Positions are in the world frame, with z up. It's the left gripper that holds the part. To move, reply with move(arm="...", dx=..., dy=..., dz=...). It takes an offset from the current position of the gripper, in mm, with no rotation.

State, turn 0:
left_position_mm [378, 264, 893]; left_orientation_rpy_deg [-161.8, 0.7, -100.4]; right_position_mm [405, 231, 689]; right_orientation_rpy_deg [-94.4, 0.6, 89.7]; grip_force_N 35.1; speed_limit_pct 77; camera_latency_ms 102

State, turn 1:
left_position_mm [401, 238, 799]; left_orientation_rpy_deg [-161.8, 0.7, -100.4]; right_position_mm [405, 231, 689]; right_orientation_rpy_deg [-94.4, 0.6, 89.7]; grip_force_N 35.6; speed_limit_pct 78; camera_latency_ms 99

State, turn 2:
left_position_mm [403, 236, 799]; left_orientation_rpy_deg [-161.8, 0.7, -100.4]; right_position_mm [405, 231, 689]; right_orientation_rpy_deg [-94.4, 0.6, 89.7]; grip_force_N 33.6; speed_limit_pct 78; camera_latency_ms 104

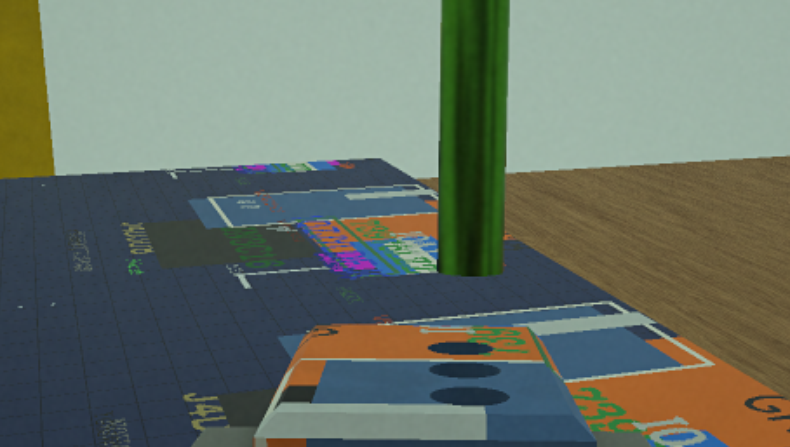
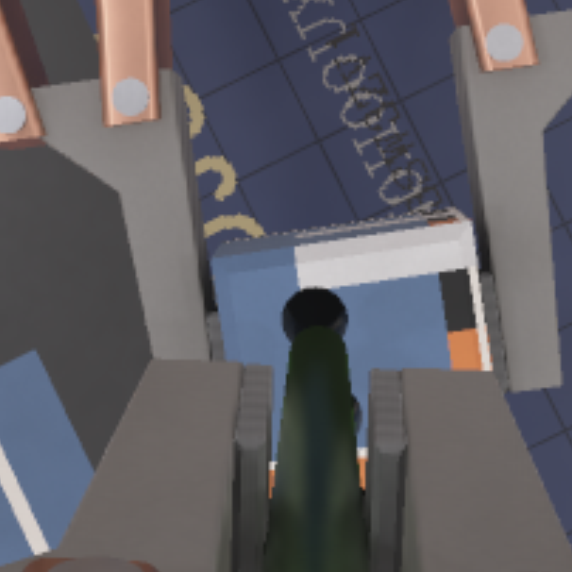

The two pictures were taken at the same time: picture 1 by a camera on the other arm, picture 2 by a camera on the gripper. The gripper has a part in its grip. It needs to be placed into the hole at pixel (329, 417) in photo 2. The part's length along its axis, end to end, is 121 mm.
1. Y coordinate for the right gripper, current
231 mm
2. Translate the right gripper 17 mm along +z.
move(arm="right", dx=0, dy=0, dz=17)
